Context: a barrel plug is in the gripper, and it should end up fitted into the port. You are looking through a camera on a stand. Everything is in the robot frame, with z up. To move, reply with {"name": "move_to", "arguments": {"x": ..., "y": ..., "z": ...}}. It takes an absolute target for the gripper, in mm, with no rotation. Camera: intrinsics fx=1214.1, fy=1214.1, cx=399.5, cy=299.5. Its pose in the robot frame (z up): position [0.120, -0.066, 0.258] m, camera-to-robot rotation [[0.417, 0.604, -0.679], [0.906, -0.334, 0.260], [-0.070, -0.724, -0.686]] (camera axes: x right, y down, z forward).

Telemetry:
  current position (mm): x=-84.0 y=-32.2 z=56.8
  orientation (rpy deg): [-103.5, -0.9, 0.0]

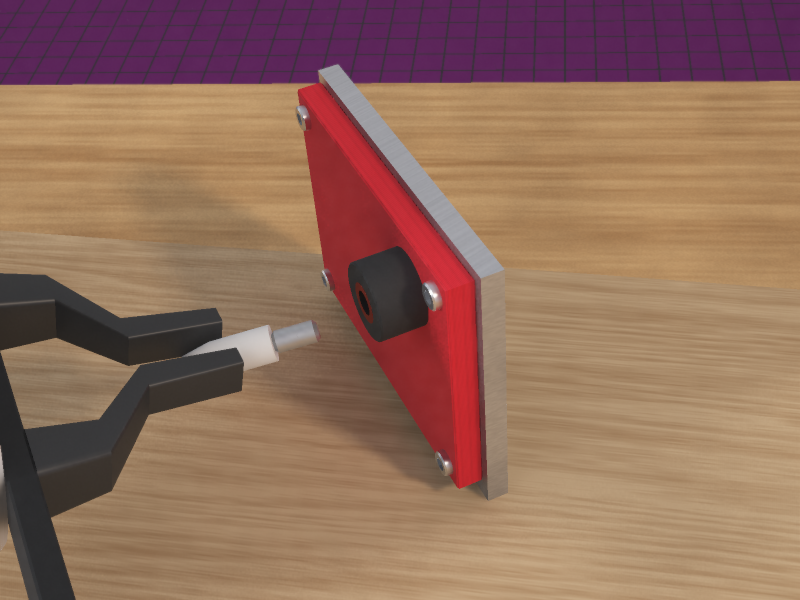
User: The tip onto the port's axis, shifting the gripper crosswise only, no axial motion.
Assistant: {"name": "move_to", "arguments": {"x": -83.5, "y": -32.2, "z": 60.4}}
